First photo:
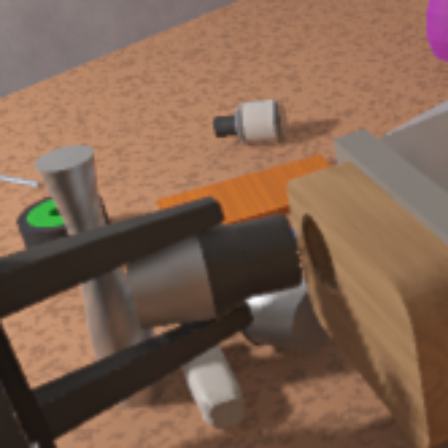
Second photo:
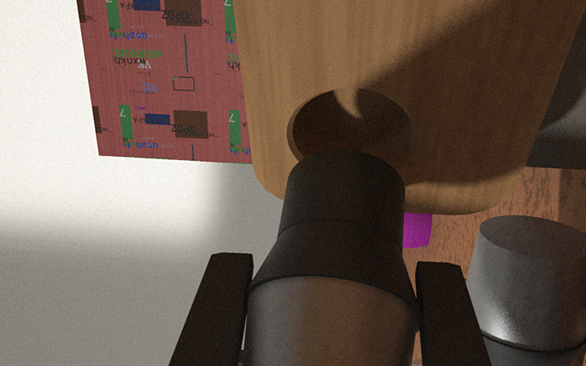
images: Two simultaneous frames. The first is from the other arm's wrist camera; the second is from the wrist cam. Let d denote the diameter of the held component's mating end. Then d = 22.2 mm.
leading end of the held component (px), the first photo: (292, 249)
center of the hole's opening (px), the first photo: (319, 253)
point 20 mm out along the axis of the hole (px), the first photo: (254, 277)
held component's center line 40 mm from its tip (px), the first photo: (155, 282)
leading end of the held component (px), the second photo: (346, 183)
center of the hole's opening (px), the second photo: (351, 138)
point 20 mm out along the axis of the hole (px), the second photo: (346, 222)
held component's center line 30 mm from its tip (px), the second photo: (329, 335)
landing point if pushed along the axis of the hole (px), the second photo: (347, 162)
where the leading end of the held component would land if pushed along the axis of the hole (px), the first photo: (310, 243)
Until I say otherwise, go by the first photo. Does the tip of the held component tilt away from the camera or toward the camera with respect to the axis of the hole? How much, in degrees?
toward, 5°
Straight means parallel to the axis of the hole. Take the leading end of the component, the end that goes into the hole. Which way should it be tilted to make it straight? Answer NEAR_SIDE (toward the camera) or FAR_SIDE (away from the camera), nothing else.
FAR_SIDE
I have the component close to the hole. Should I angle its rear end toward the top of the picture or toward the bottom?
Bottom
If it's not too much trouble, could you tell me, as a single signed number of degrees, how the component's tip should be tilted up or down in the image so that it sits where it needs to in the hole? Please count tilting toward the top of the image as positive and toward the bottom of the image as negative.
+6°
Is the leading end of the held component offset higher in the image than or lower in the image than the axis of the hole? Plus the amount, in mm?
higher, 3.7 mm
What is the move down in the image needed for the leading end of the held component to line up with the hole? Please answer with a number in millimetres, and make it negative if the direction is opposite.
3.7
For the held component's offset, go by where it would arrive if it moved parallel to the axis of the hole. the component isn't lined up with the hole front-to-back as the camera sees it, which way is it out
back, away from the camera
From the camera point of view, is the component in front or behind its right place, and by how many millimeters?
Behind, 5.3 mm
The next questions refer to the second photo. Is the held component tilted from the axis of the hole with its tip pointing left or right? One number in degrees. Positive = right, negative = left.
2
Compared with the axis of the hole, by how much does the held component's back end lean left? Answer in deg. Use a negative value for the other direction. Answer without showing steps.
2
